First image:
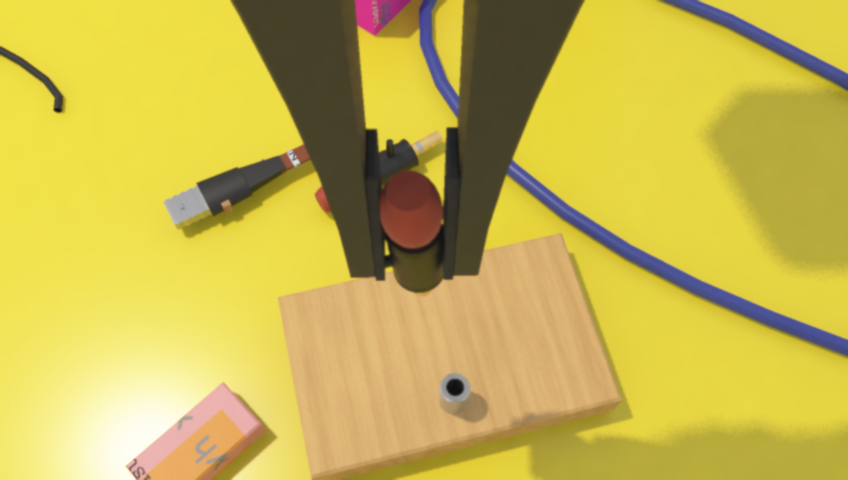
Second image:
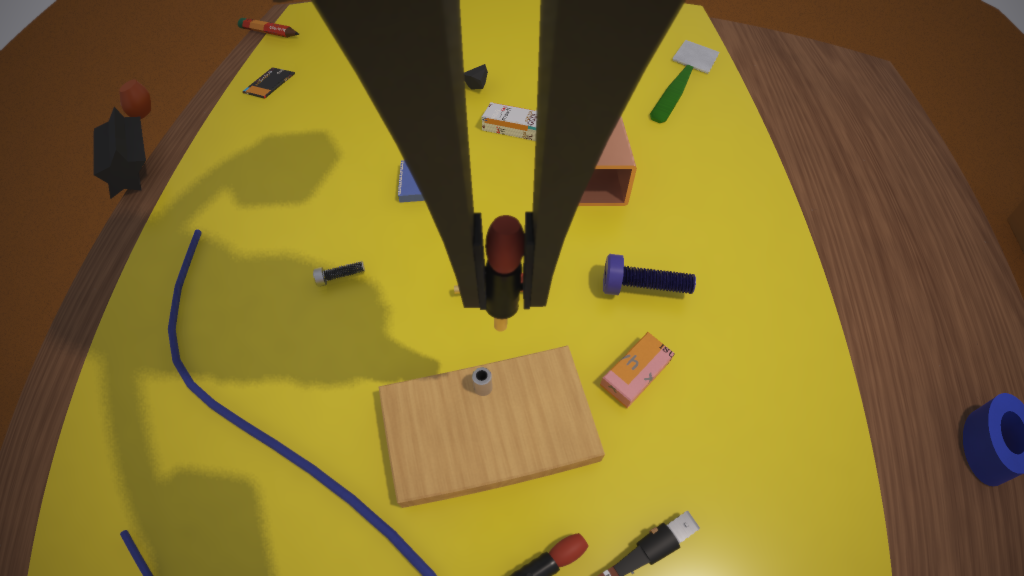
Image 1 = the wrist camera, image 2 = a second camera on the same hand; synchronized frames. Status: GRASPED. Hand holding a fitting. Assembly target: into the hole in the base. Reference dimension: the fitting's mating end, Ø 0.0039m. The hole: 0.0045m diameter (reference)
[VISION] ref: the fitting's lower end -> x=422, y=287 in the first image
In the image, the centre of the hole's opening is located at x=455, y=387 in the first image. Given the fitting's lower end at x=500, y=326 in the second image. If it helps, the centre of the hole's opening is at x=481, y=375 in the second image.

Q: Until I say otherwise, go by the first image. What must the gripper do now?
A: Tilt the fitting's rear end 2° right and 4° to the far side, pivoting on its tip. Shift the fitting 8 mm right and 5 mm to the near side. Then guide it straight in.
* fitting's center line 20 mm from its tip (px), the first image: x=416, y=248
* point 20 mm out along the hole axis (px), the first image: x=458, y=362
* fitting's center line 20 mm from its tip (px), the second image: x=502, y=284
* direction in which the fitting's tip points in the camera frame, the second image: [-0.05, 0.61, 0.79]
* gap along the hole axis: 48 mm
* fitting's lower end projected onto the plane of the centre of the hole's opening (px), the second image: x=502, y=390
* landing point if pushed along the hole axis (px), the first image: x=421, y=363

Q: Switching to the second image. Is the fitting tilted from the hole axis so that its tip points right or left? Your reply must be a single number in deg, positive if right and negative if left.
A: -3

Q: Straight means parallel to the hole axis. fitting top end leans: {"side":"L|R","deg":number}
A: {"side":"R","deg":3}

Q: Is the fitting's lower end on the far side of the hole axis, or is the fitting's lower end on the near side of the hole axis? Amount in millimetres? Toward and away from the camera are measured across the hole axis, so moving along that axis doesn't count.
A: 7 mm to the near side

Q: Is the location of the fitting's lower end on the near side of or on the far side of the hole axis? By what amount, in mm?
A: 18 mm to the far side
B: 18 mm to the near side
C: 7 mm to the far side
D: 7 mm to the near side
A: D

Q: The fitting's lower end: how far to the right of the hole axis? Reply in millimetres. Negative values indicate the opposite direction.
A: 8
